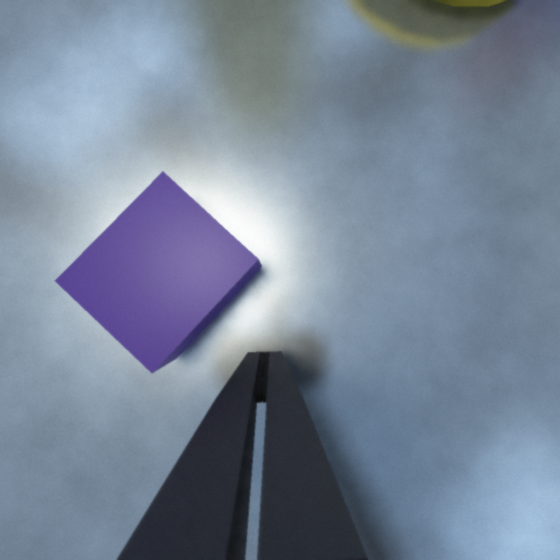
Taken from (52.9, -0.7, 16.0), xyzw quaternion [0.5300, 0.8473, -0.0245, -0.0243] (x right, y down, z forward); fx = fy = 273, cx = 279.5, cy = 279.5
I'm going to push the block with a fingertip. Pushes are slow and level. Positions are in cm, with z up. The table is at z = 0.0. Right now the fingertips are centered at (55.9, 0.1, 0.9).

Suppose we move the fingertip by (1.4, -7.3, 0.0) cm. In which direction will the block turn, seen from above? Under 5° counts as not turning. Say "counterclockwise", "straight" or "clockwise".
clockwise

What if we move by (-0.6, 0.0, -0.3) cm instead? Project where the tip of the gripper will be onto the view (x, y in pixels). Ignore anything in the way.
(270, 343)

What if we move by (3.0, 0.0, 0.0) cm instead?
(240, 406)
